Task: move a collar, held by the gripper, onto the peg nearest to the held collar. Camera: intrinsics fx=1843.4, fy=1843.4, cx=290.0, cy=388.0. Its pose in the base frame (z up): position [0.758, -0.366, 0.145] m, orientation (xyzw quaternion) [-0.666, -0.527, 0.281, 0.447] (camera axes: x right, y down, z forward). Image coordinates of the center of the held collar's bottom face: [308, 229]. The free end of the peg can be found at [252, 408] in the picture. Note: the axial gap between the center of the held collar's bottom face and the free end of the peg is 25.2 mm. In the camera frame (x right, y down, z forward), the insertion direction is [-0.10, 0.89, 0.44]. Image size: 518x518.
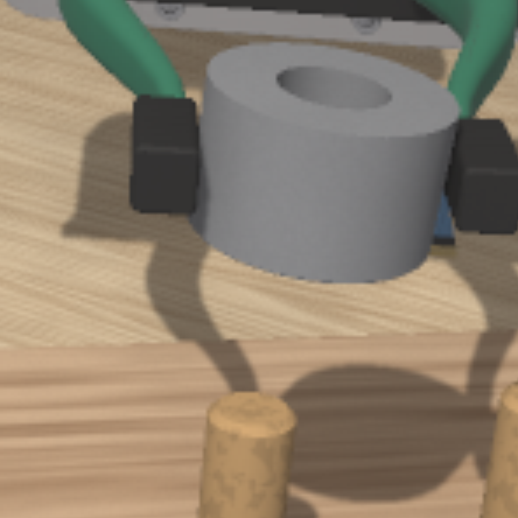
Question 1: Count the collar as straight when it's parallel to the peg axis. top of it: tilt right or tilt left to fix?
left
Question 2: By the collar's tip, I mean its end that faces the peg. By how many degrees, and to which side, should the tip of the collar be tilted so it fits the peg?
4° to the right
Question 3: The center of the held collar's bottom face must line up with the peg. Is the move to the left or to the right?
Left
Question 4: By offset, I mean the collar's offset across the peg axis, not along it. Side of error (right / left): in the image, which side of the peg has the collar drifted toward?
Right
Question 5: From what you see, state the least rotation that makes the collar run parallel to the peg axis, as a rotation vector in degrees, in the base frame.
[3, -3, 0]
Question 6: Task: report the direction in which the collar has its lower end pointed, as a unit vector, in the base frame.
[-0.05, -0.05, -1.00]
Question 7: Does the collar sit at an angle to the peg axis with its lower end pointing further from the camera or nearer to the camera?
Further
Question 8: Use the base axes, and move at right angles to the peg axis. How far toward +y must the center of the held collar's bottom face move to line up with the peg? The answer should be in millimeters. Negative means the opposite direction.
-6
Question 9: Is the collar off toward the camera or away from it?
away
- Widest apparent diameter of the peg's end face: 74 px
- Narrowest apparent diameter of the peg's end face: 33 px
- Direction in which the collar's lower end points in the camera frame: [-0.16, 0.87, 0.47]
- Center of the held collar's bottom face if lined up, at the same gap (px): [270, 234]
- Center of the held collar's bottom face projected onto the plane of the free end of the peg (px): [289, 402]
